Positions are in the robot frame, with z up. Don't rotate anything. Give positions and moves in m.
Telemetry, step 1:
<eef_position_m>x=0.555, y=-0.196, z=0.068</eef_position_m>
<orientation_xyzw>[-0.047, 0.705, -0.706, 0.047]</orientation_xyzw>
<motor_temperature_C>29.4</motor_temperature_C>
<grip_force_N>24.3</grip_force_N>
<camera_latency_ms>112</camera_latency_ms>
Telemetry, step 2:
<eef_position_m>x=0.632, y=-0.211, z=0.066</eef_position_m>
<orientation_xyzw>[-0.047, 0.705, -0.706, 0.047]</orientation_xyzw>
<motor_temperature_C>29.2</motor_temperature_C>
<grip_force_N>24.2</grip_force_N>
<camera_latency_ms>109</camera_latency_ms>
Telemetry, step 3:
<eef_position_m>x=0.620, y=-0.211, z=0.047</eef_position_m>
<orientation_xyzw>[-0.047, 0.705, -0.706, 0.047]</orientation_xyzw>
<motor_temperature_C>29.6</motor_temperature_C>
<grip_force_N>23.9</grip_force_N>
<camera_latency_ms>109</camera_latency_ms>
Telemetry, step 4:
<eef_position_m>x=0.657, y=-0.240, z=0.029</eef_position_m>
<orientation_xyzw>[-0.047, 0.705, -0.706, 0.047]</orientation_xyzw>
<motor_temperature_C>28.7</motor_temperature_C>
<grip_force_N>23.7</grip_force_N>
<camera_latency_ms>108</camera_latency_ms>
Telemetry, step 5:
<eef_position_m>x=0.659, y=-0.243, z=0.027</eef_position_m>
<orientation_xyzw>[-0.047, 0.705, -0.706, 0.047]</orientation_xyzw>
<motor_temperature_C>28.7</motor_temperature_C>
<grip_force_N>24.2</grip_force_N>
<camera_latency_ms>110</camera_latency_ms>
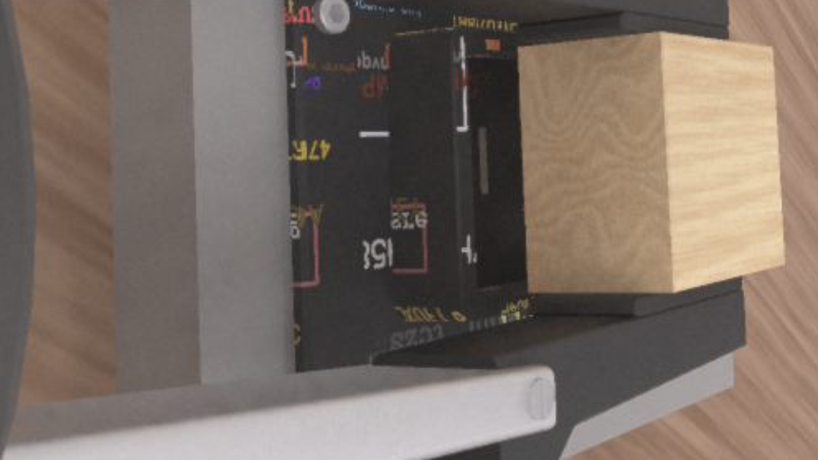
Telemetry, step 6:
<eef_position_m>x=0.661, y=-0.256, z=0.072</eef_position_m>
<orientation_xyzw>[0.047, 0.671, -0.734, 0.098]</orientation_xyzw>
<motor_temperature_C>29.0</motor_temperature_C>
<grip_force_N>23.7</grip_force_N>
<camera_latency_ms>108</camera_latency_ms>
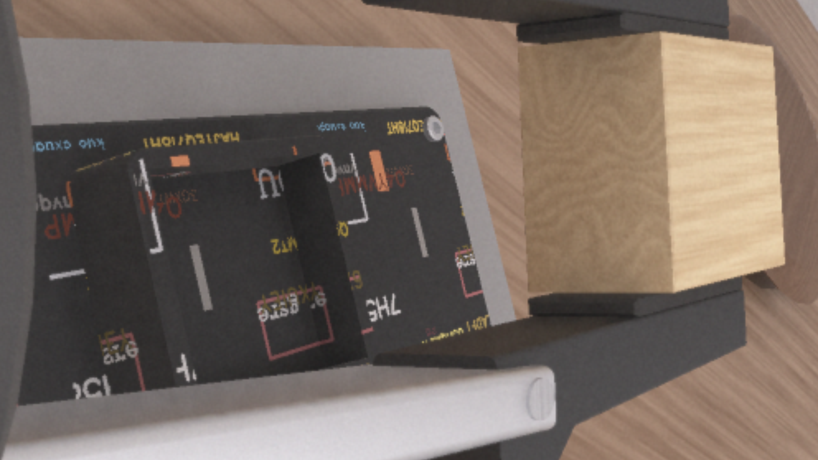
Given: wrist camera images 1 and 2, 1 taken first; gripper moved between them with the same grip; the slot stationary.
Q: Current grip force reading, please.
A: 23.7 N
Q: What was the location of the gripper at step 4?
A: x=0.657, y=-0.240, z=0.029
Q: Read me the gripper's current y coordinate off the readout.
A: -0.256
